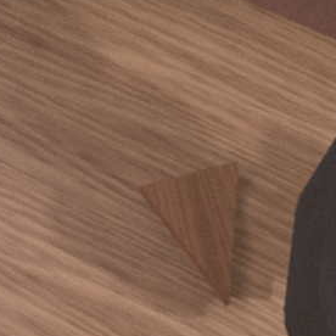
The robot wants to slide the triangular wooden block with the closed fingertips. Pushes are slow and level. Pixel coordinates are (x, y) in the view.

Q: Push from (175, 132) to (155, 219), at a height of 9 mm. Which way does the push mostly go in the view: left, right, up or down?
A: down

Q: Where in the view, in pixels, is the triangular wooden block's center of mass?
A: (201, 218)

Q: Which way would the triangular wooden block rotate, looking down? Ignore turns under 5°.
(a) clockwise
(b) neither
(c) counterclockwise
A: c
